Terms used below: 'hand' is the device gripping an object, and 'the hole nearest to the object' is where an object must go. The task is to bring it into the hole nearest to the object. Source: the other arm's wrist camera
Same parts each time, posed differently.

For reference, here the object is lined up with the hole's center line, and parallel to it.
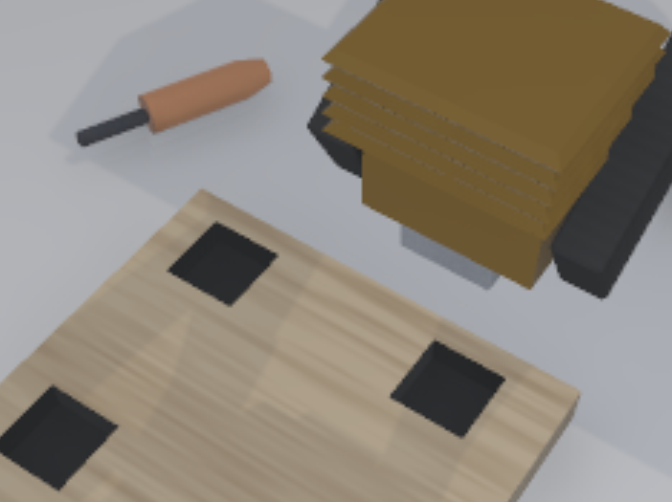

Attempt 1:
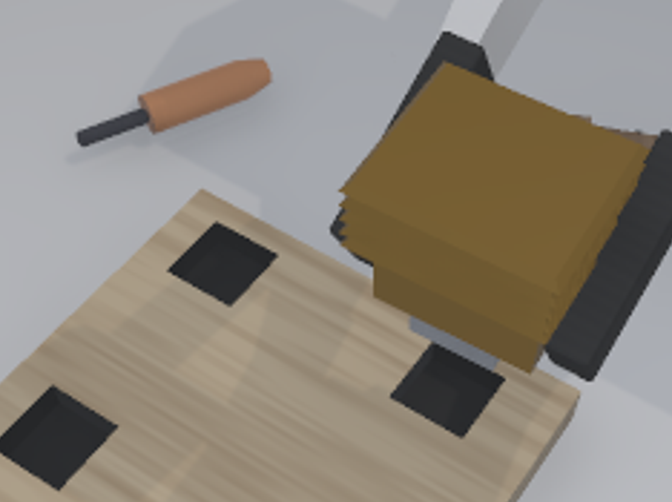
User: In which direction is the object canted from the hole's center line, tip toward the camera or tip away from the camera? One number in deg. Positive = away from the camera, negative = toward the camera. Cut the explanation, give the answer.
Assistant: 2
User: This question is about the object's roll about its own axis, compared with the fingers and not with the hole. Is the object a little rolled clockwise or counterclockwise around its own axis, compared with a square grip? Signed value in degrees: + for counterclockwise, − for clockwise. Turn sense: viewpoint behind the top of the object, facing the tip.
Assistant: 3
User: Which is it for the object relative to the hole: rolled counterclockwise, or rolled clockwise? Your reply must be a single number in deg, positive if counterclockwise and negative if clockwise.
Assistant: 3

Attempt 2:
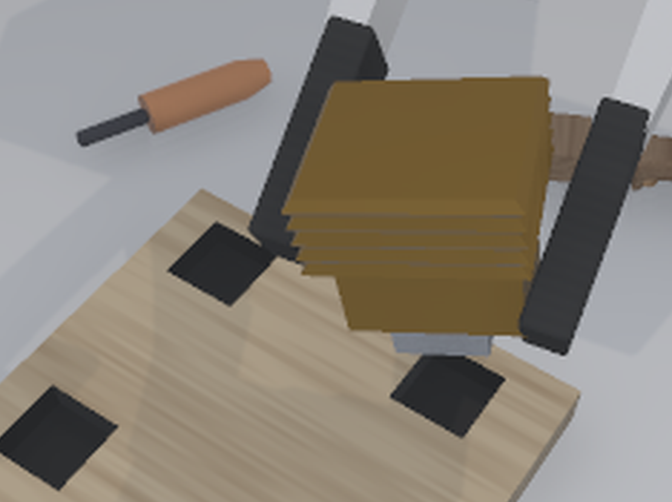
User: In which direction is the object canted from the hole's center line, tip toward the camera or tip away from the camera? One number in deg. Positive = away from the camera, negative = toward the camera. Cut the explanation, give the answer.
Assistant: -6
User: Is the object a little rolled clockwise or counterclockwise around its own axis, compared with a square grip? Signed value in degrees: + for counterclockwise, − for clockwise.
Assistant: 11
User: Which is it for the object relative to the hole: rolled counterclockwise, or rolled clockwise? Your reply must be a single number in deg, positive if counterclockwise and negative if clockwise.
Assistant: 22

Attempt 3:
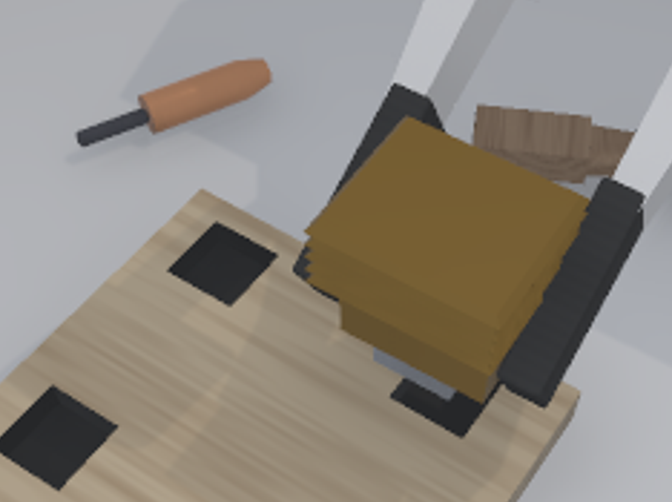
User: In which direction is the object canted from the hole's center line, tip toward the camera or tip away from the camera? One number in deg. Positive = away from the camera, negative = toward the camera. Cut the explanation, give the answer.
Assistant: 0
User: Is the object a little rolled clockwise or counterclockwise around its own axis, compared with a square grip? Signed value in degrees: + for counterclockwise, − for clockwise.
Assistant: 0
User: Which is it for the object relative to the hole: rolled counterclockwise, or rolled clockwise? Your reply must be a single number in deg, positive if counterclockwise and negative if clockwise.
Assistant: 2

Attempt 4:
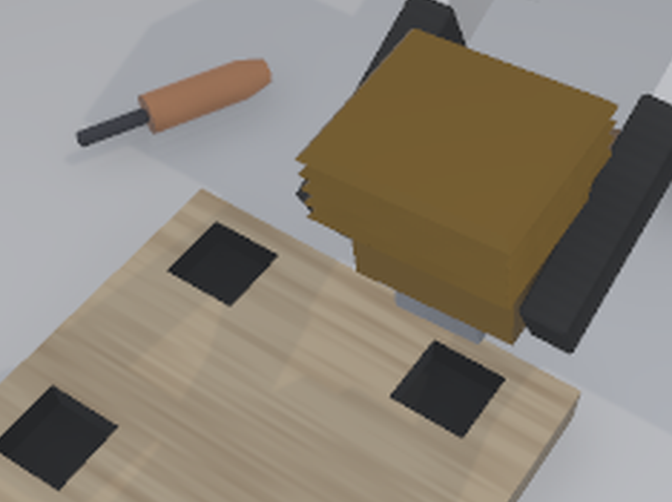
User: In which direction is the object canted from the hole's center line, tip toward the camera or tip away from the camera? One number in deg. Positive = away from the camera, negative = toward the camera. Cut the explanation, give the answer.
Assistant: 2
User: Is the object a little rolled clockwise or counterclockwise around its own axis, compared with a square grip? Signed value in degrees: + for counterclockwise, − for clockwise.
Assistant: 0
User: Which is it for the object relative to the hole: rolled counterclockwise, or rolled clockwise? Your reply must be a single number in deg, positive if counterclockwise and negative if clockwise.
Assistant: 0

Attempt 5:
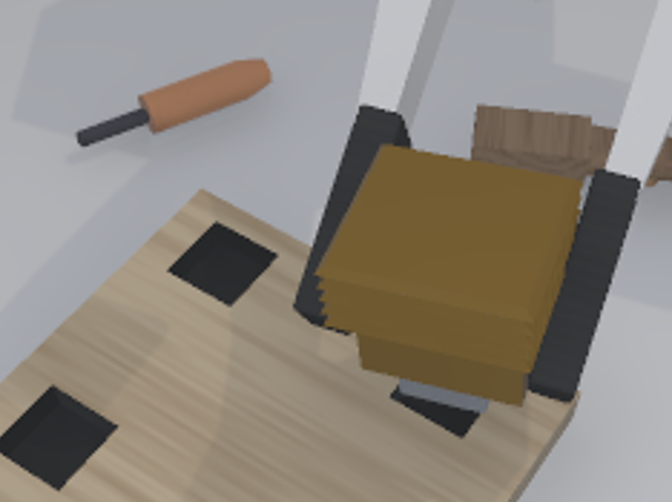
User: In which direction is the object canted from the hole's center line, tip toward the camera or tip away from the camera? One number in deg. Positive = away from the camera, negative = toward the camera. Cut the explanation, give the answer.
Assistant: -2
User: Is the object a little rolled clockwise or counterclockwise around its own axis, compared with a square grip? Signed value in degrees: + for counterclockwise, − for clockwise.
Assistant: 0
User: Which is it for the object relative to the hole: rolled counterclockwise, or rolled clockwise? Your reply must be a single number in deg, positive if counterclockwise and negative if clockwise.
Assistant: 14

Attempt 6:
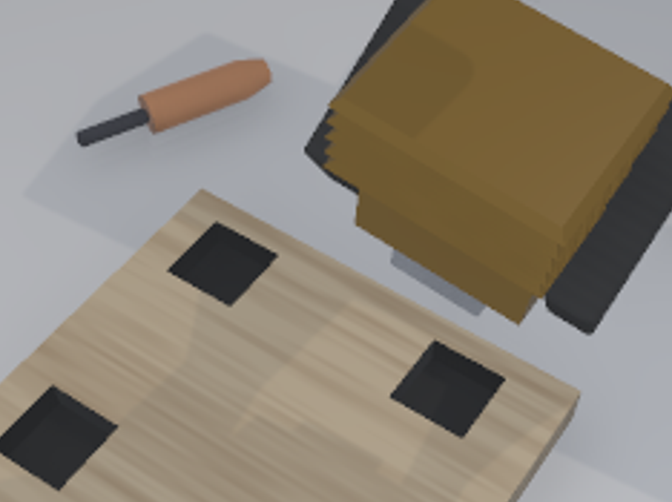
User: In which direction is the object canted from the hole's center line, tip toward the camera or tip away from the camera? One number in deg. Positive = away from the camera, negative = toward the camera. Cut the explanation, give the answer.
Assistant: 6
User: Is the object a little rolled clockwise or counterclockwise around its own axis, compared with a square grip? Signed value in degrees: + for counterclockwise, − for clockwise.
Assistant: 0
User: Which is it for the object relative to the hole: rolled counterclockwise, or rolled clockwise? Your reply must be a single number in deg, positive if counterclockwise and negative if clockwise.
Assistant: 0

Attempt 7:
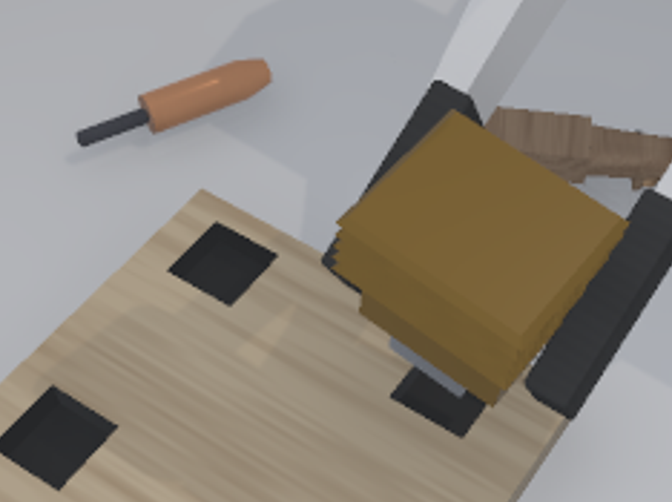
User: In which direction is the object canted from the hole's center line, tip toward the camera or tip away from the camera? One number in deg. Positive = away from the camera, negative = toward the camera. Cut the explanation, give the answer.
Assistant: 4
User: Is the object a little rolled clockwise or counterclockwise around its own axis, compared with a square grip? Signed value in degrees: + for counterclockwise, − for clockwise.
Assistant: -1
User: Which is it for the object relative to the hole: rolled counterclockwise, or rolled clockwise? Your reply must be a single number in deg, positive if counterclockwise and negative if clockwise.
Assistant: -4
